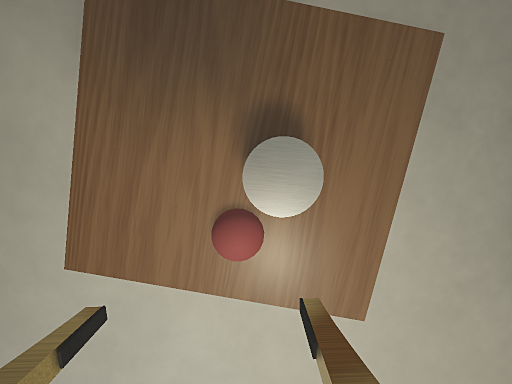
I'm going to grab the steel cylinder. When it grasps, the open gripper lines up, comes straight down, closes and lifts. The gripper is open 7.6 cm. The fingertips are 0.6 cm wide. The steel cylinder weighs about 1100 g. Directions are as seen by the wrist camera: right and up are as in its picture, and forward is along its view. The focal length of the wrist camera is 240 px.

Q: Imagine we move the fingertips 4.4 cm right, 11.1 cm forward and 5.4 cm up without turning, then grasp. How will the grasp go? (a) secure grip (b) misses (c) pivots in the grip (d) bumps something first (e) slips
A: a
